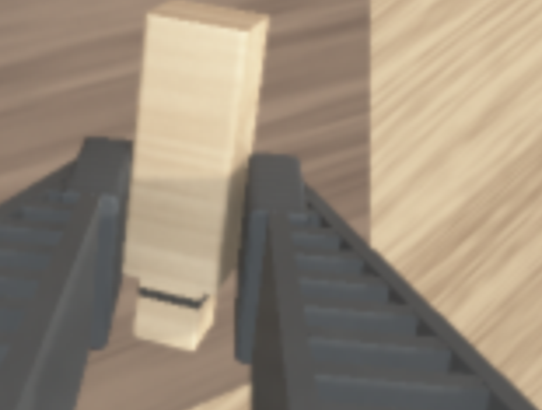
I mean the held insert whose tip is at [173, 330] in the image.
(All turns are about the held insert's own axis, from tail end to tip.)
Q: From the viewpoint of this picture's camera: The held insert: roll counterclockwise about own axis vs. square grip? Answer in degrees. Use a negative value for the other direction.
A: -15

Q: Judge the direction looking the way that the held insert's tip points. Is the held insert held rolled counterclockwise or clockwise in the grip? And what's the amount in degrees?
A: 15° clockwise
